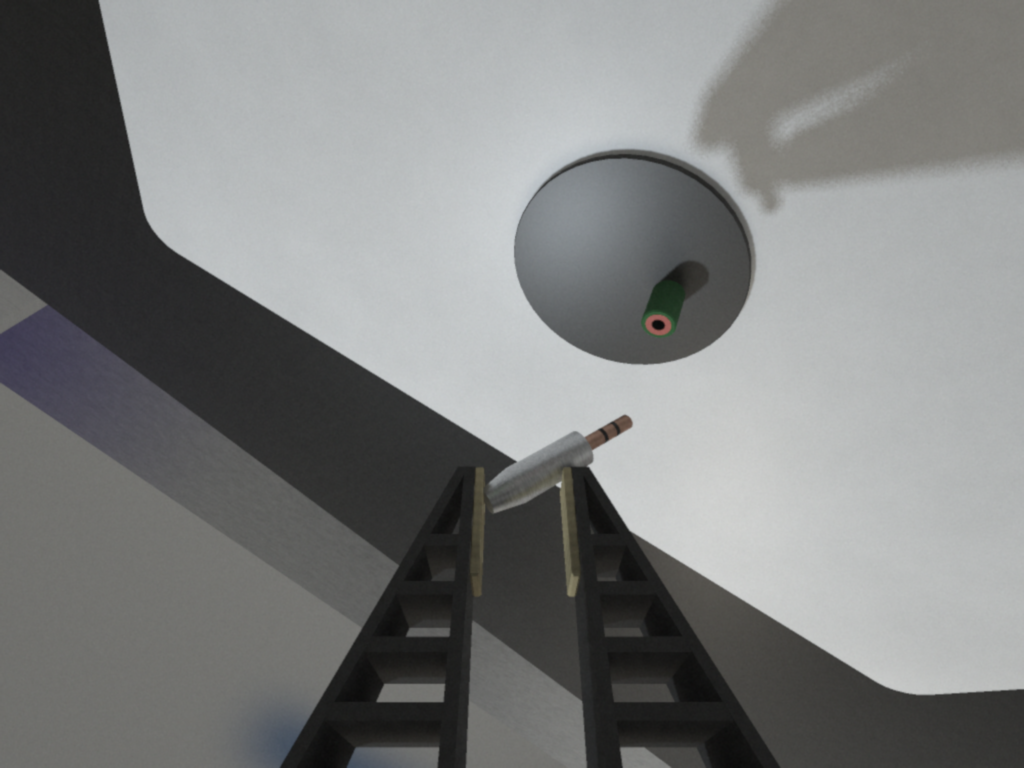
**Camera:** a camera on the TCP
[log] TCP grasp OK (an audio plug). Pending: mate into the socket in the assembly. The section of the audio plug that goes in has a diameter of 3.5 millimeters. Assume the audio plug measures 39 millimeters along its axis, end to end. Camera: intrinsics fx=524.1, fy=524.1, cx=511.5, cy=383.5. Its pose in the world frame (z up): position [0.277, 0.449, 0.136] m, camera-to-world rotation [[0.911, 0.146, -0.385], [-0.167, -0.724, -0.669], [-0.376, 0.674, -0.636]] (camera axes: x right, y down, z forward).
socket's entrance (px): (658, 324)
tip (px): (629, 420)
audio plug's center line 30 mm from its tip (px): (522, 481)
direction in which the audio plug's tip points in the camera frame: [0.84, -0.41, 0.37]
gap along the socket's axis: 36.6 mm
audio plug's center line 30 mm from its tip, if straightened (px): (593, 530)
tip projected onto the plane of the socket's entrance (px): (660, 325)
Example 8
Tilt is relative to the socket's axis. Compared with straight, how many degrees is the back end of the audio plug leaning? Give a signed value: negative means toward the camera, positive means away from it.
+2°
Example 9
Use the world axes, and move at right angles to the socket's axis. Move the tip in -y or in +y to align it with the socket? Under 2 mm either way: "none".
none
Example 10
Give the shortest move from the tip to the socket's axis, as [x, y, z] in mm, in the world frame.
[-0.5, 0.1, 0.0]
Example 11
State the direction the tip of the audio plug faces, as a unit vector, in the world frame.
[0.56, -0.09, -0.82]
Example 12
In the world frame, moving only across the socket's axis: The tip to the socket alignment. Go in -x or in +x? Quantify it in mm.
-x, 0.5 mm
